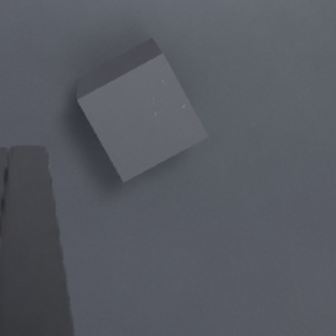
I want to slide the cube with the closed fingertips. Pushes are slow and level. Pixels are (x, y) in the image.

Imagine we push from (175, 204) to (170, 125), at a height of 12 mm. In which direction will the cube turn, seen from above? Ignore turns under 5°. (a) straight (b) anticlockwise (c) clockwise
b
